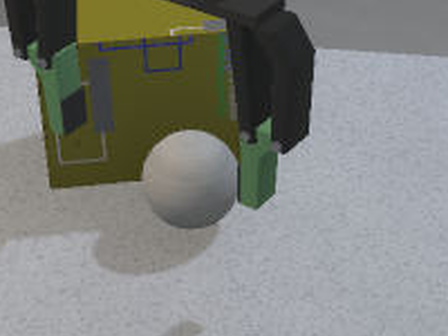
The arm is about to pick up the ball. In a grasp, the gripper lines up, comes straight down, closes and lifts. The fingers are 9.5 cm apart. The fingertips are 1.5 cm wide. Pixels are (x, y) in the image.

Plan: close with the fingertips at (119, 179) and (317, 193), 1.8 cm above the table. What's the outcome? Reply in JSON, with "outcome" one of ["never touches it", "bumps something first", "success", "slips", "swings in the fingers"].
{"outcome": "success"}
